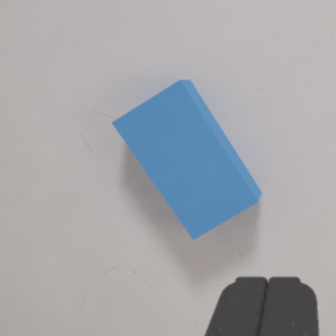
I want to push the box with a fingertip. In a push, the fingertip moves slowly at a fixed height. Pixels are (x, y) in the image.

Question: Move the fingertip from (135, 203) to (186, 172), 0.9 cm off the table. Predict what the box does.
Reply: It slides, and turns counterclockwise by about 20° (seen from above).
